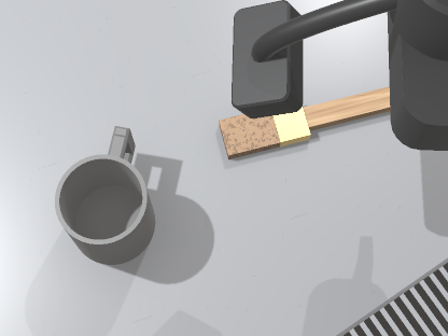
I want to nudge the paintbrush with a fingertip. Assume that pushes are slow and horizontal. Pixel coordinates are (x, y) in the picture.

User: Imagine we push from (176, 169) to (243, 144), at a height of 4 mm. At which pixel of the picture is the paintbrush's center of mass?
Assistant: (301, 120)

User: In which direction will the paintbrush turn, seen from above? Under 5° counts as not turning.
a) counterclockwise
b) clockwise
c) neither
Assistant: c
